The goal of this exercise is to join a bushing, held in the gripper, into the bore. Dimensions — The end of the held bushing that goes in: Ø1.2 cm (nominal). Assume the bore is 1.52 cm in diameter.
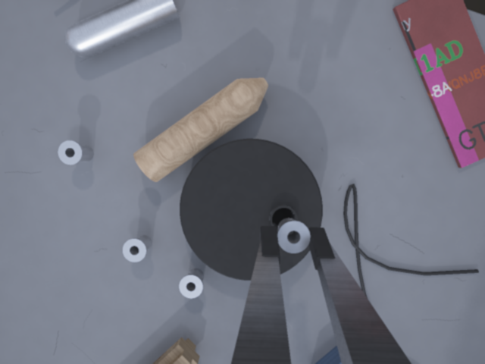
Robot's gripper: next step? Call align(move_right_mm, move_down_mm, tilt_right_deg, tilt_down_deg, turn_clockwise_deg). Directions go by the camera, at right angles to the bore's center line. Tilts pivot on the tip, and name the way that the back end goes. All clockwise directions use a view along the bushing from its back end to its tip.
align(0.0, -0.9, 0, 0, 0)
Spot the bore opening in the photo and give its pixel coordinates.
(283, 219)
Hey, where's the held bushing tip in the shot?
(288, 228)
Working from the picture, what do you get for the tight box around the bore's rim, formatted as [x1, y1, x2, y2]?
[271, 207, 295, 231]
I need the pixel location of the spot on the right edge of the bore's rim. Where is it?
(295, 219)
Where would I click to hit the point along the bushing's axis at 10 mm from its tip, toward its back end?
(291, 233)
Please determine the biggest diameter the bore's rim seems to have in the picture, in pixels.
24
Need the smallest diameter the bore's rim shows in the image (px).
23
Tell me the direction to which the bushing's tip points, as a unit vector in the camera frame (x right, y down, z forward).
[0.02, -0.06, 1.00]
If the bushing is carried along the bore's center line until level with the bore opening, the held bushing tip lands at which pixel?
(283, 220)
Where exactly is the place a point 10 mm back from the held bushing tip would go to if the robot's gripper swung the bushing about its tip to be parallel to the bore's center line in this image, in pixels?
(291, 233)
